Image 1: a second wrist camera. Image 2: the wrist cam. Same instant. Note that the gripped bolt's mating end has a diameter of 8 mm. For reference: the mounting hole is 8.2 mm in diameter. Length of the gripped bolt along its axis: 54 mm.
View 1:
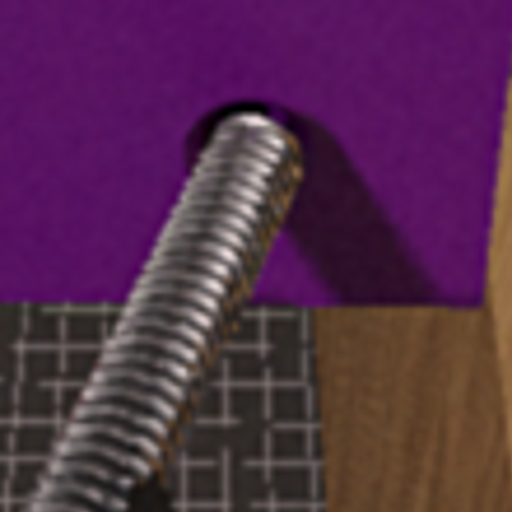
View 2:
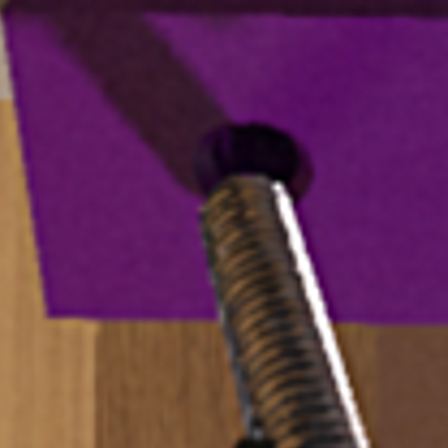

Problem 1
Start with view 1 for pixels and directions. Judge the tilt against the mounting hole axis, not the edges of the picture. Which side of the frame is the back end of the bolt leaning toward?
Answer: Left
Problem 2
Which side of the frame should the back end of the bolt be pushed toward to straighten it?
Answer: Right
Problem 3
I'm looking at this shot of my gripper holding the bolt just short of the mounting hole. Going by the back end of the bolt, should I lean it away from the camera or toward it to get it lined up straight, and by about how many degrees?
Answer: Toward the camera, 3°
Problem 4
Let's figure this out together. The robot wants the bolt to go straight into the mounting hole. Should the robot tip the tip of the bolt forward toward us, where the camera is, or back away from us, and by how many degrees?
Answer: Back away from us, 3 degrees.
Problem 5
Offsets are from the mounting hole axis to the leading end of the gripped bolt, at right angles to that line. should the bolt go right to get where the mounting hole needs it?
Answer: no
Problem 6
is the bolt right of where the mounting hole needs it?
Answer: yes
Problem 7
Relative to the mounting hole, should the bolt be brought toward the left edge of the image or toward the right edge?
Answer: It should be brought toward the left edge.
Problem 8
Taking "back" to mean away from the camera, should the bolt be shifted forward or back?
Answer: back
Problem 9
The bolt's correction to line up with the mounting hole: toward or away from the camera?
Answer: Away
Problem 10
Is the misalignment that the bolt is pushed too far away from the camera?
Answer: No
